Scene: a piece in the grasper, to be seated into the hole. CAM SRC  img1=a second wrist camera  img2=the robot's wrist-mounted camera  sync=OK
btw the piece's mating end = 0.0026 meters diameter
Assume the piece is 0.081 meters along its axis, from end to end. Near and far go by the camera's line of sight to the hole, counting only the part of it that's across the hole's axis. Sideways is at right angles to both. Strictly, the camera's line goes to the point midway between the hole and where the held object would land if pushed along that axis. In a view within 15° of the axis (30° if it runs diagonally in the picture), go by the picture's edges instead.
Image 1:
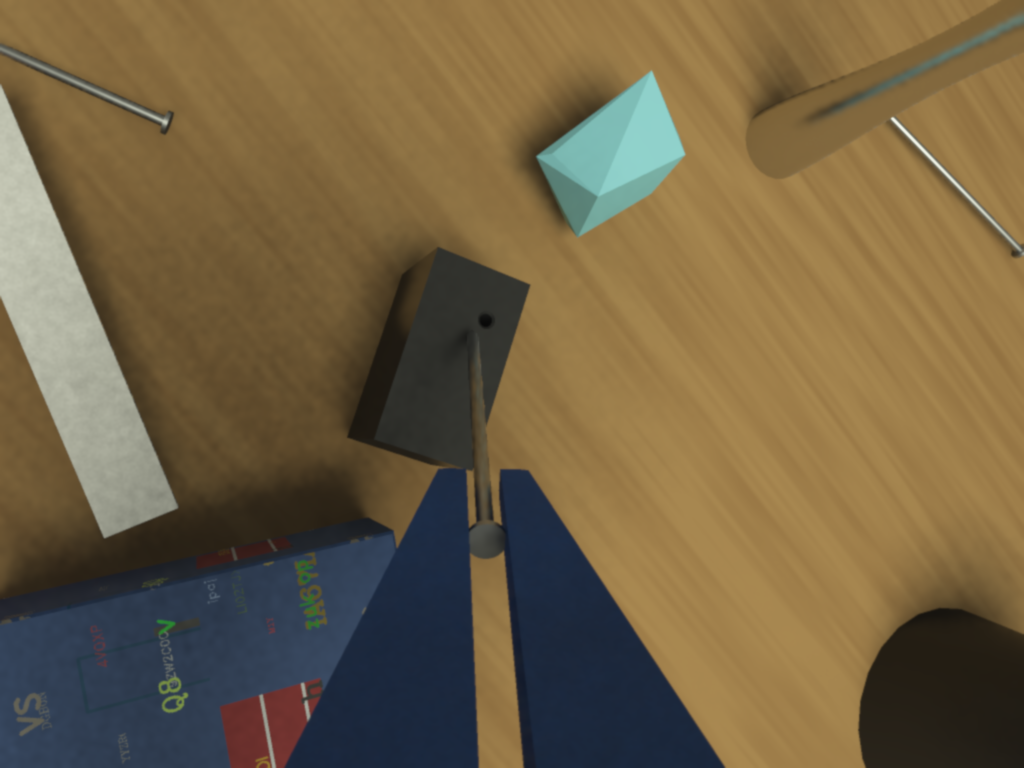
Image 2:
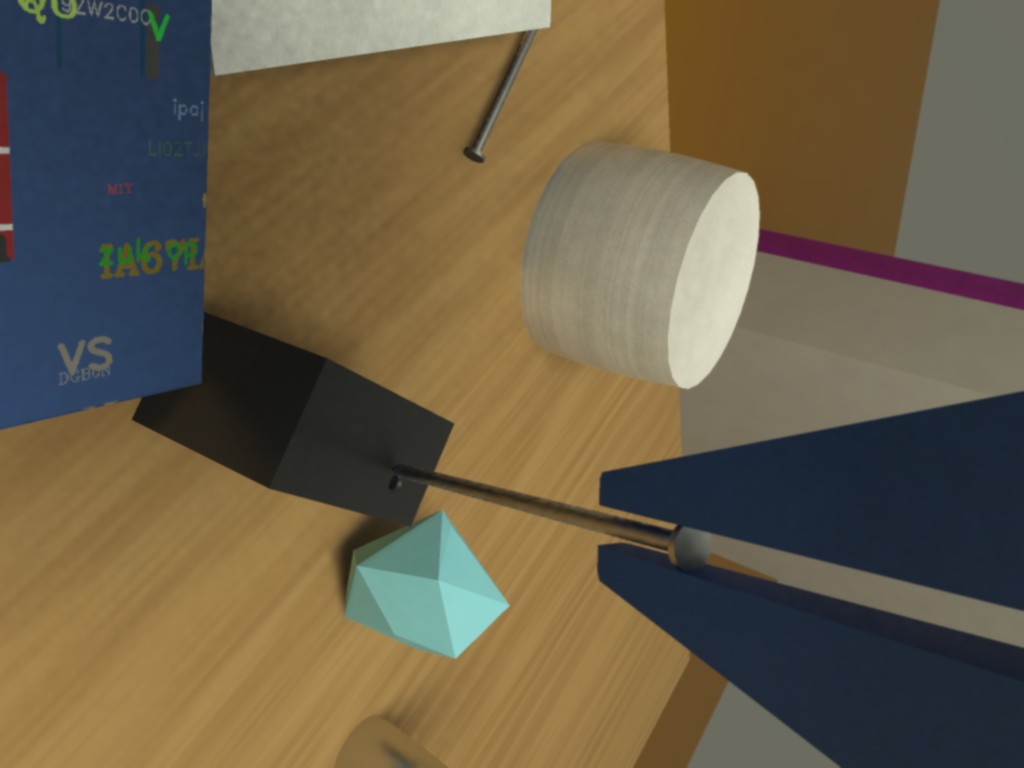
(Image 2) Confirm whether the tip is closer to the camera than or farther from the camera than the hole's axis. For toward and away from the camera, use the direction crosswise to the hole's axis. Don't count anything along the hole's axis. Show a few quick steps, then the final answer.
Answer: Image 2: tip at (391, 468), hole at (395, 483)
Image 1: tip at (472, 330), hole at (486, 320)
Let g be the gap along the axis, d the offset away from image 2's camera, and s the offset downward in image 2
s ≈ -2.3 mm
In image 2 it looks -1.8 mm out along the axis: 0.83 g + 0.55 d = -1.8
In image 1 it looks 1.1 mm across the axis (down is positive): -0.74 d + 0.68 s = 1.1
Solving: g = 0.2 mm, d = -3.6 mm
Answer: closer
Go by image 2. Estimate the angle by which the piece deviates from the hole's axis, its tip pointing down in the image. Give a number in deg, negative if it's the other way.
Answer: +4
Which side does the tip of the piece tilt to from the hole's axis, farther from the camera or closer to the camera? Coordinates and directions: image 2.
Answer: farther
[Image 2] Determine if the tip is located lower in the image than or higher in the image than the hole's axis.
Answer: higher
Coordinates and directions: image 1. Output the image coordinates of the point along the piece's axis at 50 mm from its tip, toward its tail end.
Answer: (479, 436)
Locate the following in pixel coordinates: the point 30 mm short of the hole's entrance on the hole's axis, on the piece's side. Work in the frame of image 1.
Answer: (535, 301)
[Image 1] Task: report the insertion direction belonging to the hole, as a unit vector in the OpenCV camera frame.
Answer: [-0.34, 0.05, 0.94]
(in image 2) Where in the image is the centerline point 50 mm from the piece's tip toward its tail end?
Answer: (538, 506)
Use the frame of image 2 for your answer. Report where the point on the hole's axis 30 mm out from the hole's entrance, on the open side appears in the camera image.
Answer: (524, 541)
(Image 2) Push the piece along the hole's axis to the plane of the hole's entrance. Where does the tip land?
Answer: (390, 467)
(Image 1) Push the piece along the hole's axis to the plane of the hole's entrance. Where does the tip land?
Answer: (471, 331)
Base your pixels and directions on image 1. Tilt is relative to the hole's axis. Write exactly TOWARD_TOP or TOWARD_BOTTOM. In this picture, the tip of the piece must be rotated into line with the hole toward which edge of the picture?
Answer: TOWARD_BOTTOM
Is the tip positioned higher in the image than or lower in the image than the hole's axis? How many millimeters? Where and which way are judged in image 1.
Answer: lower, 1.2 mm
